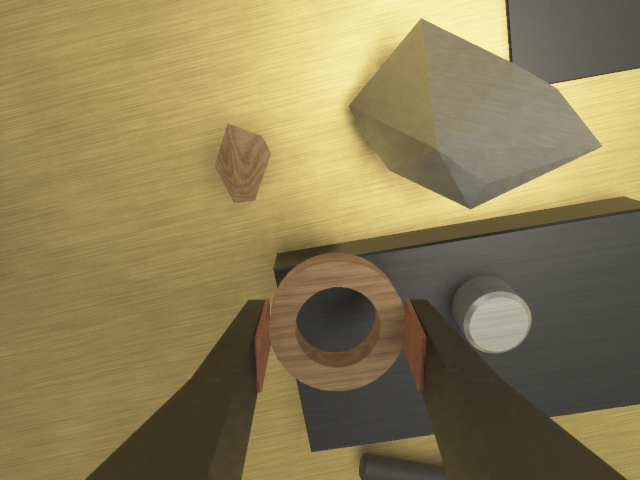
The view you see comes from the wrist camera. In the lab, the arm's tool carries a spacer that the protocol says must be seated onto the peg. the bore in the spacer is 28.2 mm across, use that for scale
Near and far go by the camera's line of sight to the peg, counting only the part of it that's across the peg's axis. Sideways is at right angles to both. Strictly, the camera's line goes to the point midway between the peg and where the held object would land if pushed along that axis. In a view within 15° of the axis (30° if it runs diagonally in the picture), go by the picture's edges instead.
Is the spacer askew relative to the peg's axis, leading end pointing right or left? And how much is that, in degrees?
Left, 3°
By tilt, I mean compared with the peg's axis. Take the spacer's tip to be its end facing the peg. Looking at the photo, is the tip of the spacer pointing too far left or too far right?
It's pointing too far left.
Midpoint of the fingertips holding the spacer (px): [337, 321]
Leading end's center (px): [335, 315]
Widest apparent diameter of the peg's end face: 60 px
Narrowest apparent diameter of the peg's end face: 52 px
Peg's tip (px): [499, 324]
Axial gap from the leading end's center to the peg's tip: 3.6 mm
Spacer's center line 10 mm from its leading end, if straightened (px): [336, 327]
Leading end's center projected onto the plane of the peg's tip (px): [335, 310]
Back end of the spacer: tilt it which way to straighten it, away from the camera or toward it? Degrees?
Away from the camera, 2°
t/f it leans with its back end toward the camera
true
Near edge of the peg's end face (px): [489, 300]
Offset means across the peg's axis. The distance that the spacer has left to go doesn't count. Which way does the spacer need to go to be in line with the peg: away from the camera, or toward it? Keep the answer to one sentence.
It needs to go away from the camera.
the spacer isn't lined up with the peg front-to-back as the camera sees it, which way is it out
forward, toward the camera
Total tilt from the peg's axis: 4°
